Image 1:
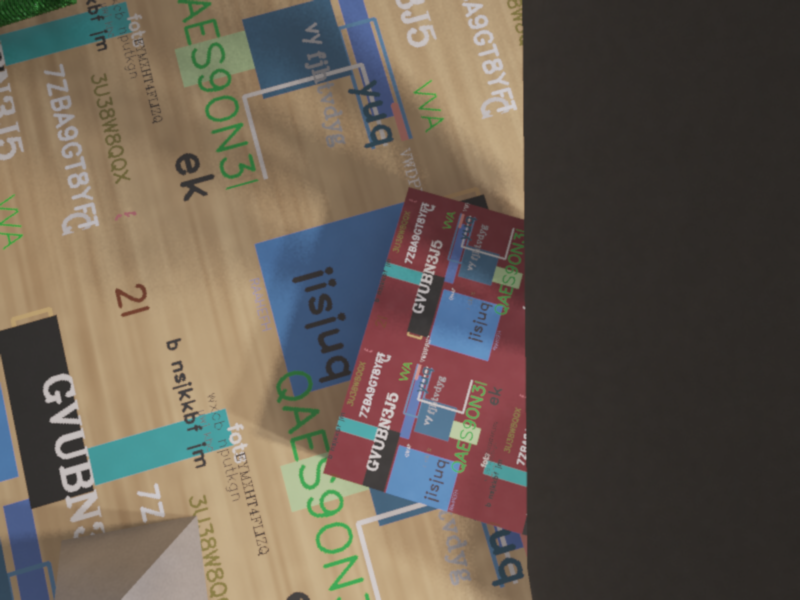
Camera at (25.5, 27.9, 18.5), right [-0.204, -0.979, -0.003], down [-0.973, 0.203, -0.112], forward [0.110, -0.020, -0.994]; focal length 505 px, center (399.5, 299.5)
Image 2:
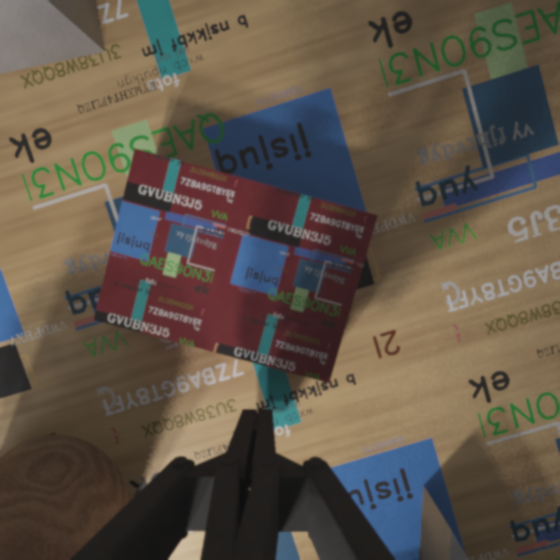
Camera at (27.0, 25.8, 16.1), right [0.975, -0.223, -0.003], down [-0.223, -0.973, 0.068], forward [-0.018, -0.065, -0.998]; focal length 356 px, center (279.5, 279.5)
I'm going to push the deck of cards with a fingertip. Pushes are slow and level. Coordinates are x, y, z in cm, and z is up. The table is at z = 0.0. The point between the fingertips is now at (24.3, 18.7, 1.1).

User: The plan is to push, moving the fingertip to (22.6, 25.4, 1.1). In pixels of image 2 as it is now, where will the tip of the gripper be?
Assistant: (181, 288)

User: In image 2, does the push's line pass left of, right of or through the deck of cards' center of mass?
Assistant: Left of it

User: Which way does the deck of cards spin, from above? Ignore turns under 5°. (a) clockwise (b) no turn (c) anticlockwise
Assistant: a
